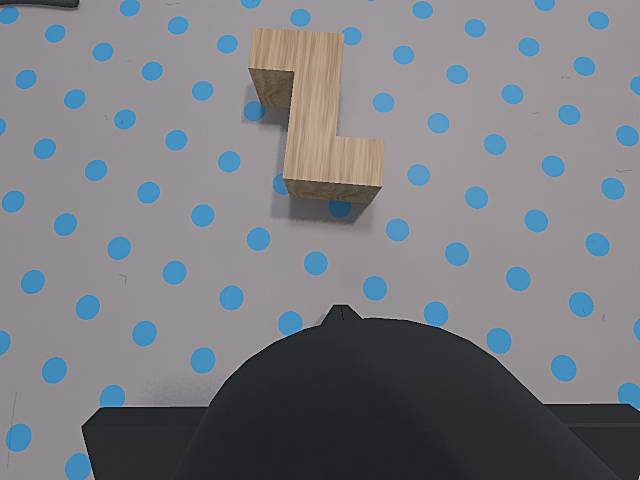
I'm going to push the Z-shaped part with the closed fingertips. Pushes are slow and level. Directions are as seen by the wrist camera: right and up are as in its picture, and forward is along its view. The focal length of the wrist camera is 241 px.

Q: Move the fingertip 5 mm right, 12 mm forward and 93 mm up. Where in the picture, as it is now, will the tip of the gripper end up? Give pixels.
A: (347, 148)

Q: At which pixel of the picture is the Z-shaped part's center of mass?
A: (315, 120)

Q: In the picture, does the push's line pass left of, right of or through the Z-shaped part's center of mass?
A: Right of it

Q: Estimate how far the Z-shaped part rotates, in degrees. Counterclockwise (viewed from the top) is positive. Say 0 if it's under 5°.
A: 14
